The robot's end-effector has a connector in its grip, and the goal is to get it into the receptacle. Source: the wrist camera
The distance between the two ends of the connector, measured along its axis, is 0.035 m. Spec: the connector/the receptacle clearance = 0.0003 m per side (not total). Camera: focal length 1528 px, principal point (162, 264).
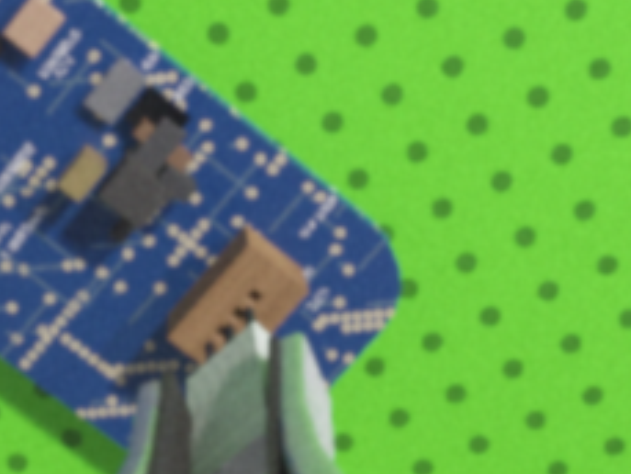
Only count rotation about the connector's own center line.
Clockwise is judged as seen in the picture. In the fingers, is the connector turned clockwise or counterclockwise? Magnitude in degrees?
23 deg counterclockwise
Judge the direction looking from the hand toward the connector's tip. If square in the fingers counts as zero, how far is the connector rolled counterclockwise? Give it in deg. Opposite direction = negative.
23
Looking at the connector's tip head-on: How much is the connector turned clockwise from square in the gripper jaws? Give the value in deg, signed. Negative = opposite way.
23
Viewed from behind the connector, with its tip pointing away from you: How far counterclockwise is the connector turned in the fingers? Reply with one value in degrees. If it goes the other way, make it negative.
23
